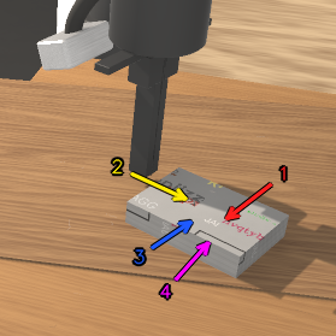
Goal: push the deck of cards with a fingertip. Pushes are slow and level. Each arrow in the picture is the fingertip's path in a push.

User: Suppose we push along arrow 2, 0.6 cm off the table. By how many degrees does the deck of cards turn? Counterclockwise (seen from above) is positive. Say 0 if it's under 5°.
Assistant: -6
